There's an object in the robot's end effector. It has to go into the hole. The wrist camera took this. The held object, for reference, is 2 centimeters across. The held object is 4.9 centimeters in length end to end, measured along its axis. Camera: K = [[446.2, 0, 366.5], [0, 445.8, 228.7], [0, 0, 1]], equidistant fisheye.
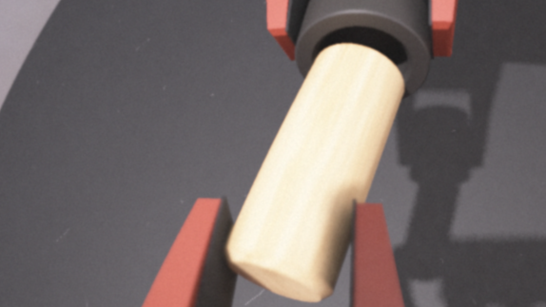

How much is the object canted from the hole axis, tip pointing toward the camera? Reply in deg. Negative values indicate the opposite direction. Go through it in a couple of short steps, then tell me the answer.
If it were straight, the object would be seen about 46° from end-on
It's seen about 49° from end-on
Its back end leans 49 - 46 = 3° away from the camera, so its tip points toward the camera
Final answer: 3

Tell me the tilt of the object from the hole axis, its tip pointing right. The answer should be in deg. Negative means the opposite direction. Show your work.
Tip at (361, 73)
30 mm back along its center line: (311, 188)
If it were straight, that would be at (343, 193)
The difference has a component of 32.6 px left
At about 5.48 px/mm, that's 32.6 / 5.48 = 5.9 mm
Its back end leans asin(5.9 / 30) = 11° that way, so its tip points right
Final answer: 11

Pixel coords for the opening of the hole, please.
(361, 64)

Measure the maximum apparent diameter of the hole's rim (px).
92 px

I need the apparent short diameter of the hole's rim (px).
64 px

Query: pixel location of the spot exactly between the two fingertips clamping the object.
(292, 227)

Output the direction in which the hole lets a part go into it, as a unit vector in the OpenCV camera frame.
[0.10, -0.91, 0.41]

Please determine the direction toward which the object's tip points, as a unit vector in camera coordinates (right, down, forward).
[0.29, -0.88, 0.38]

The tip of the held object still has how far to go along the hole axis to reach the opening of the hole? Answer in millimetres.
3.0 mm

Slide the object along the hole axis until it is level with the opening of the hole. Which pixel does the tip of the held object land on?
(362, 64)

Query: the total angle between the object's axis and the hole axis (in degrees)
12°
